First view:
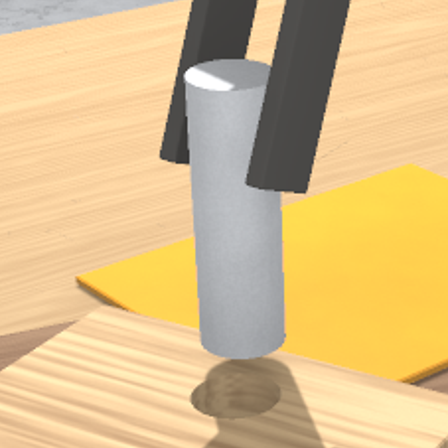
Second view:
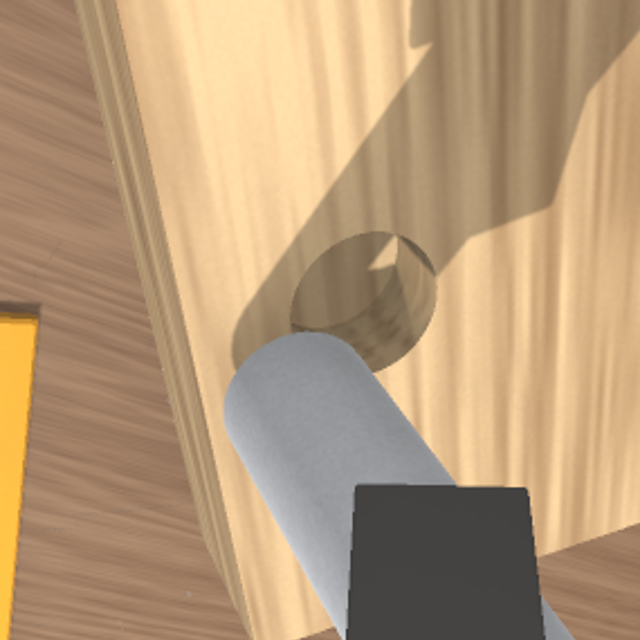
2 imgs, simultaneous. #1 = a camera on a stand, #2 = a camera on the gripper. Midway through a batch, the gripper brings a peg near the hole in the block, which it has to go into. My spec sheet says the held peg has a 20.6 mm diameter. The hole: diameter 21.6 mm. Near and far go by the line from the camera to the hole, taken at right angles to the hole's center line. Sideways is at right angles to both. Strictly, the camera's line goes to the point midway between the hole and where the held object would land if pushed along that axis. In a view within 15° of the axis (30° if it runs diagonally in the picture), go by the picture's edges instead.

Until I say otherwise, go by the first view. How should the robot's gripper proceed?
Move the peg 2.6 mm left and 14.5 mm toward the camera. Then guide it straight in.
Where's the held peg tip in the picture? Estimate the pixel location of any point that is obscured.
(243, 338)
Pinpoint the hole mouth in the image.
(236, 395)
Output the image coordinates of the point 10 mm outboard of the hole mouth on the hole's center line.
(233, 358)
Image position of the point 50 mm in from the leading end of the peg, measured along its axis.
(234, 146)
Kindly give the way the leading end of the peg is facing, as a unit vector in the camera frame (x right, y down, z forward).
[-0.01, 0.88, 0.48]
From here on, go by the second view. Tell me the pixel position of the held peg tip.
(297, 402)
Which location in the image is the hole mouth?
(364, 307)
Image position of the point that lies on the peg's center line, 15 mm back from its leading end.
(336, 462)
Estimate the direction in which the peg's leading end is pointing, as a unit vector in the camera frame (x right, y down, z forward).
[-0.37, -0.64, 0.68]
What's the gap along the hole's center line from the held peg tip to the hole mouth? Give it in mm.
7.6 mm
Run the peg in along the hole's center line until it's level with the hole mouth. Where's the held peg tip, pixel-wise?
(279, 373)
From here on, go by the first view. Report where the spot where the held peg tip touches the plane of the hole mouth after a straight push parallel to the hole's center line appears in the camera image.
(244, 365)
